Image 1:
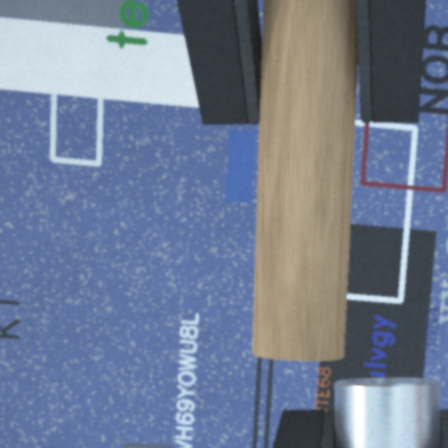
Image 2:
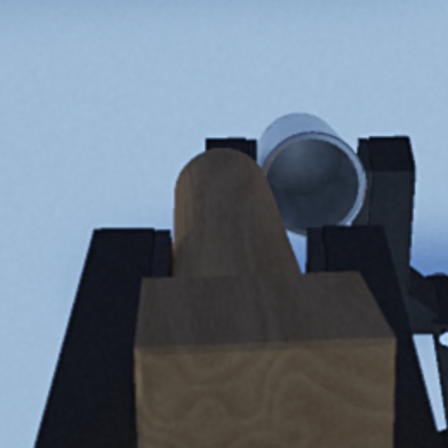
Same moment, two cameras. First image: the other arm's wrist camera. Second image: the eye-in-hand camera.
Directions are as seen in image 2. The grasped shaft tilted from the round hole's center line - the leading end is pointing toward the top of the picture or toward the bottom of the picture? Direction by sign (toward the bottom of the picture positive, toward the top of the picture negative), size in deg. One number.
-5

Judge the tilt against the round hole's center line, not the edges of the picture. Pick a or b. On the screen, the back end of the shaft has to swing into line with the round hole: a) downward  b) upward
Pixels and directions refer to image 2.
b

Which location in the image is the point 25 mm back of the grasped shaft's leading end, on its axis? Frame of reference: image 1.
[304, 219]

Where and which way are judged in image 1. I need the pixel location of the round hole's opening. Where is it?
[387, 380]

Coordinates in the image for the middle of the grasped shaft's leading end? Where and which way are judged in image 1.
[298, 354]

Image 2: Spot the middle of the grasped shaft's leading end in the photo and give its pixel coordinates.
[221, 194]

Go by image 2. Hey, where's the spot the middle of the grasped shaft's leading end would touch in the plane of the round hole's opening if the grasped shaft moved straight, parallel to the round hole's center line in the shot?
[222, 190]

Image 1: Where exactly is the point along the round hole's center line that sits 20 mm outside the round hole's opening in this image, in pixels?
[386, 274]

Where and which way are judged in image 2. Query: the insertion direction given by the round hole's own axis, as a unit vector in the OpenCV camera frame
[-0.02, -0.12, 0.99]

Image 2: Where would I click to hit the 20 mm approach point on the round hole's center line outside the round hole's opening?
[320, 203]

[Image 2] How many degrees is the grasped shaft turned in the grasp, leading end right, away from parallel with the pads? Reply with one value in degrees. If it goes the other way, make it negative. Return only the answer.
-4

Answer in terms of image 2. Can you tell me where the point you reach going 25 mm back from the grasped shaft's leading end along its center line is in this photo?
[228, 234]

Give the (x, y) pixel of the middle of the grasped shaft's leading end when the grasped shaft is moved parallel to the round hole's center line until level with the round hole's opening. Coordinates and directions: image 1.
[299, 382]

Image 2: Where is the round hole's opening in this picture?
[312, 185]

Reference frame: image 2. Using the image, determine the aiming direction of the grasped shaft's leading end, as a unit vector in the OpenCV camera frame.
[-0.09, -0.21, 0.97]

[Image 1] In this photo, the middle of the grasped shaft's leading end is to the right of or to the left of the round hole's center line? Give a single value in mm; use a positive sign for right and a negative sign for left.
-17

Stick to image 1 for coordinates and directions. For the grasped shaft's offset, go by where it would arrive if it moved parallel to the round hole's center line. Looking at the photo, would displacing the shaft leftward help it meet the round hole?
No

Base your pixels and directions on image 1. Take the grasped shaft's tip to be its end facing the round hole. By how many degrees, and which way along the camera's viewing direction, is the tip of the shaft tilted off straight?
6° away from the camera

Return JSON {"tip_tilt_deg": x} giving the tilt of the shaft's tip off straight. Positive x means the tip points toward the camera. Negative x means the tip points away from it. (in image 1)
{"tip_tilt_deg": -6}
